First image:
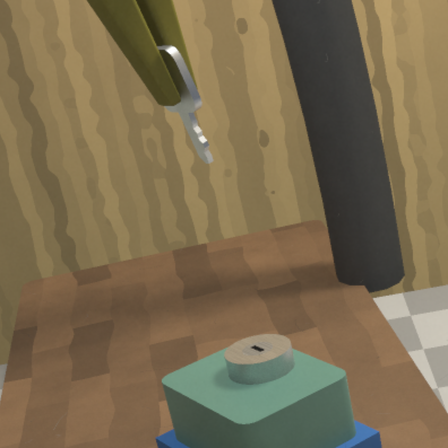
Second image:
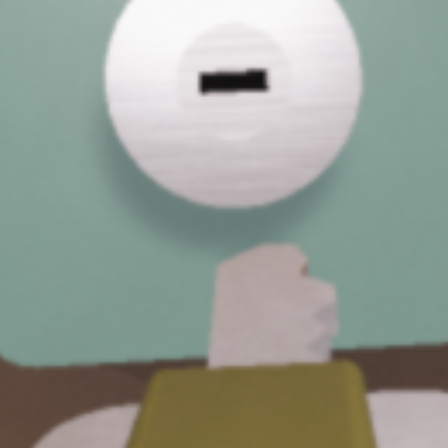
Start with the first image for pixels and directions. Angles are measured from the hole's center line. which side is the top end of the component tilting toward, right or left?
left

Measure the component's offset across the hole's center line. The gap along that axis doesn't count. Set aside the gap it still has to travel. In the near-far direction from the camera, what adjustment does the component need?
Move it farther from the camera.

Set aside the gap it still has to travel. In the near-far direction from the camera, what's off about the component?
It's too near the camera.

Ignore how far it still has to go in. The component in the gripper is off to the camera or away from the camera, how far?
To the camera, 2.9 mm.

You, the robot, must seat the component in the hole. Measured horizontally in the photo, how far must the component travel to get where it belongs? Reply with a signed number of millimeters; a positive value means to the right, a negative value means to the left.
+3.4 mm

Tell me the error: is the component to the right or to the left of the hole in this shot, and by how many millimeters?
To the left, 3.4 millimeters

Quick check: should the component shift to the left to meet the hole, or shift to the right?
It should shift to the right.

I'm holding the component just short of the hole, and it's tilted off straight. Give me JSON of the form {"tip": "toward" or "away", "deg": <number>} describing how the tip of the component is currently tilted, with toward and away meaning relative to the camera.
{"tip": "away", "deg": 3}
